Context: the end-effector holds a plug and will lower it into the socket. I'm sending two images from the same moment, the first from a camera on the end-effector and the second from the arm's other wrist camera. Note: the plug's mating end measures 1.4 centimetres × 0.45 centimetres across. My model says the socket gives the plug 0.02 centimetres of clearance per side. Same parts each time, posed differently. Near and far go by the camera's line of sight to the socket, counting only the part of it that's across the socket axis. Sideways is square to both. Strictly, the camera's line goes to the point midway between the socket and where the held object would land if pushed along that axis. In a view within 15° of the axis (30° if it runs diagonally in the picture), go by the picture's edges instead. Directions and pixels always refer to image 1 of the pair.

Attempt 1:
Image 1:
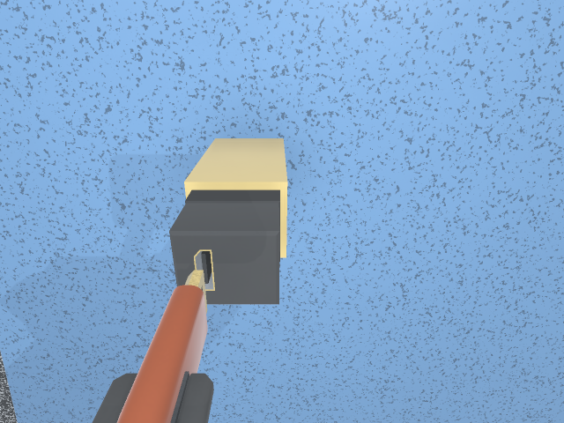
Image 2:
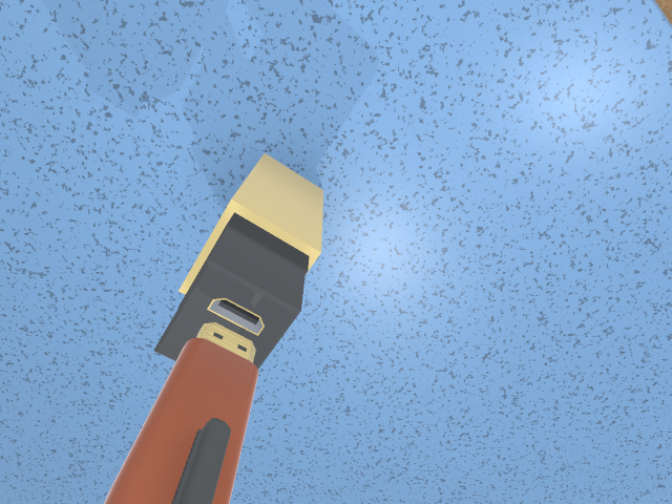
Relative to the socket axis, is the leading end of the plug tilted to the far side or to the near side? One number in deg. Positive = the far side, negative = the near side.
0
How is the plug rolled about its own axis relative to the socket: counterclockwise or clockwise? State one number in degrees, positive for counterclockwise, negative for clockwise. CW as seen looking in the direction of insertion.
0
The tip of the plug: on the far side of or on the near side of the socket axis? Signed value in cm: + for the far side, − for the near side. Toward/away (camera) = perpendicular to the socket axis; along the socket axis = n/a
0.00

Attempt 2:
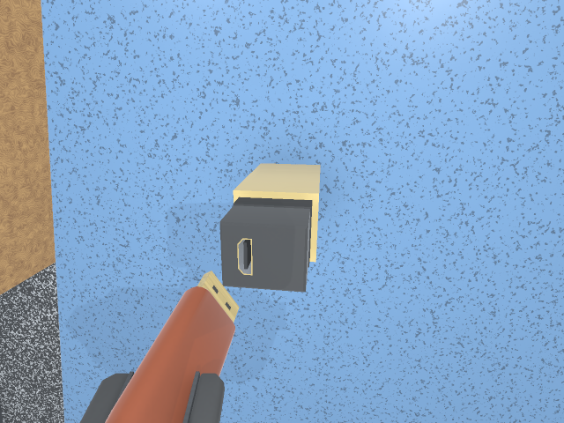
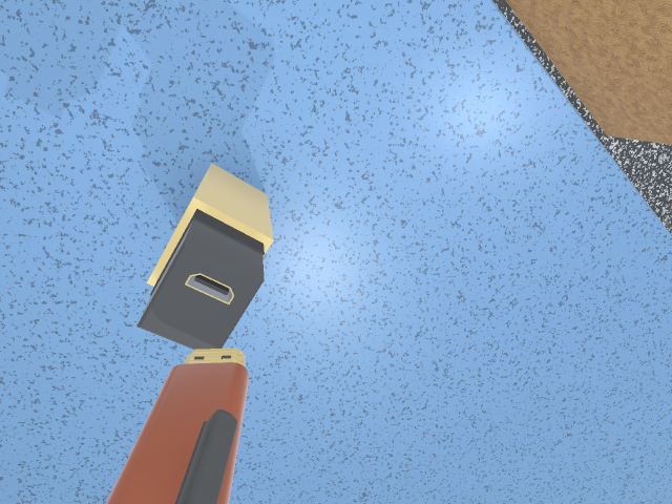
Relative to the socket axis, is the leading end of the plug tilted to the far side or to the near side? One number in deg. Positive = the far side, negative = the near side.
-6
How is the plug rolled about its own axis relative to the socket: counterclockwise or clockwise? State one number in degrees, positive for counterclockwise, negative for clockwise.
32
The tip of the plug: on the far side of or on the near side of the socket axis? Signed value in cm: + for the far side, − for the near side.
-0.40

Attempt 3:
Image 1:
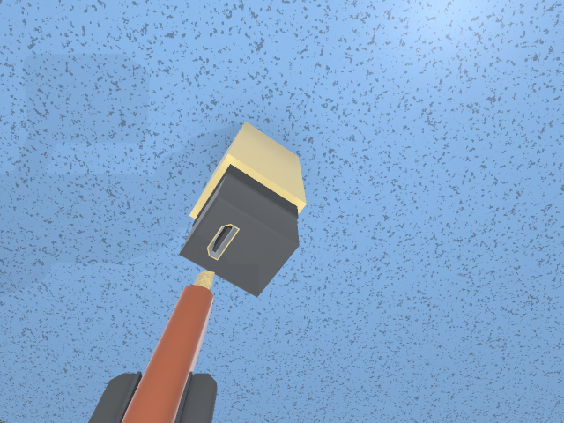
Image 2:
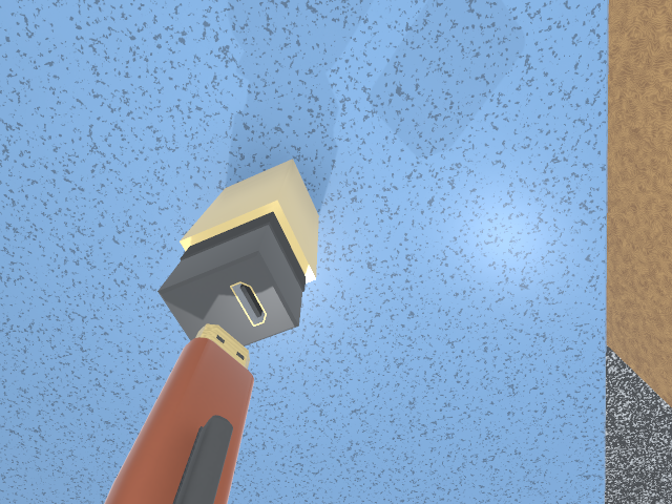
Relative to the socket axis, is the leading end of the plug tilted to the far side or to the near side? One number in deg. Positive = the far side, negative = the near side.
-1
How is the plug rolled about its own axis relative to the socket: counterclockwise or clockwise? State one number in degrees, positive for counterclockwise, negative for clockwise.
19
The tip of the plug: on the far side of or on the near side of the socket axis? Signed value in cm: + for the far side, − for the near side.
0.32

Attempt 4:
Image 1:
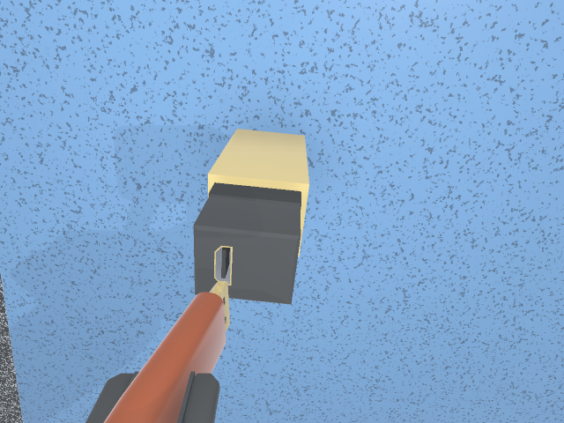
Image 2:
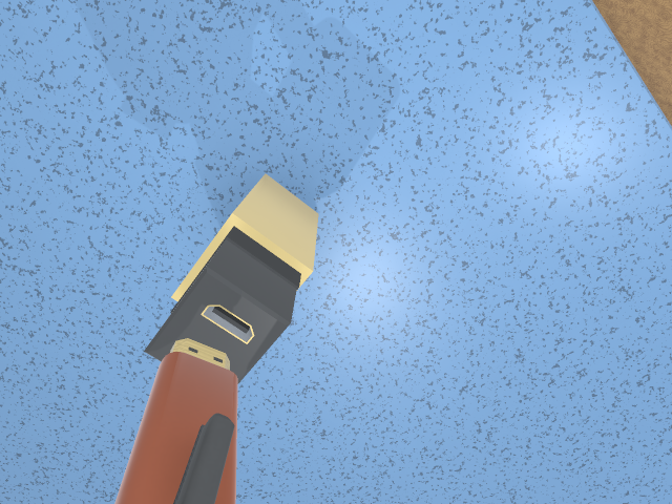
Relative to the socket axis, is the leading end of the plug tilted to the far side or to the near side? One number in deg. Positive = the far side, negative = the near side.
6
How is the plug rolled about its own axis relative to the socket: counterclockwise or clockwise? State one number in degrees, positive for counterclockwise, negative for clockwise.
6
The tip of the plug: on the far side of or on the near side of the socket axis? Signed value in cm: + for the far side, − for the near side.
0.20
